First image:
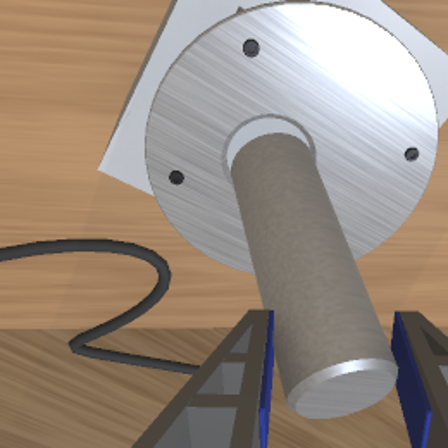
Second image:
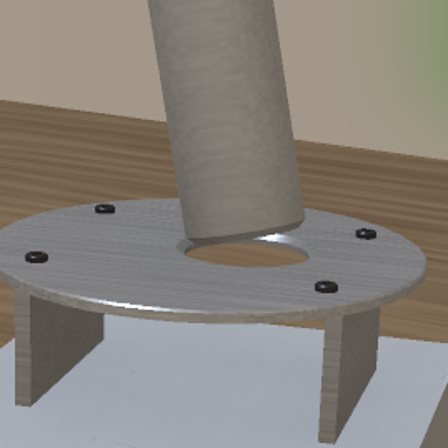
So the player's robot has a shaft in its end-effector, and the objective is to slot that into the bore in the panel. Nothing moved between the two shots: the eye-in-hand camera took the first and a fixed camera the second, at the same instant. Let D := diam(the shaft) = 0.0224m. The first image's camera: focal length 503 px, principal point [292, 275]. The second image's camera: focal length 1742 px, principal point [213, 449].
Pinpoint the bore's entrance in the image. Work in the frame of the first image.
[269, 160]
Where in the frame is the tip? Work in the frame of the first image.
[271, 164]
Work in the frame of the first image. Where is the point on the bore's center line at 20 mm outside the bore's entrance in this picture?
[275, 197]
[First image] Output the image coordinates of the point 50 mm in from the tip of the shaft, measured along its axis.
[319, 315]
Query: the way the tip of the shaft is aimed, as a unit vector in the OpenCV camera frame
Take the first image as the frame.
[-0.23, -0.77, 0.60]
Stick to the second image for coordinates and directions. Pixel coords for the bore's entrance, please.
[247, 248]
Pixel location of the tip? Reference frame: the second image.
[246, 234]
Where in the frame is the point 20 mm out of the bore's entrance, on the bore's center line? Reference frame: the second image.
[251, 140]
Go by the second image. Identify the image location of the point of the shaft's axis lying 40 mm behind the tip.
[212, 14]
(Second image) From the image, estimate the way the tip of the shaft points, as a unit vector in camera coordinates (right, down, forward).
[0.16, 0.97, 0.20]
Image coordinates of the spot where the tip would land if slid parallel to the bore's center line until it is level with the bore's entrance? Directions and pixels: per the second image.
[245, 248]
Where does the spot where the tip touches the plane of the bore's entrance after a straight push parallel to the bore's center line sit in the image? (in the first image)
[270, 160]
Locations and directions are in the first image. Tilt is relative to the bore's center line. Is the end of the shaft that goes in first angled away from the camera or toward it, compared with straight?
toward
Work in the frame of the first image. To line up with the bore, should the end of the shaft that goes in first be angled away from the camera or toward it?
away
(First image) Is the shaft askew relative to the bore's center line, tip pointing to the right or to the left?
left
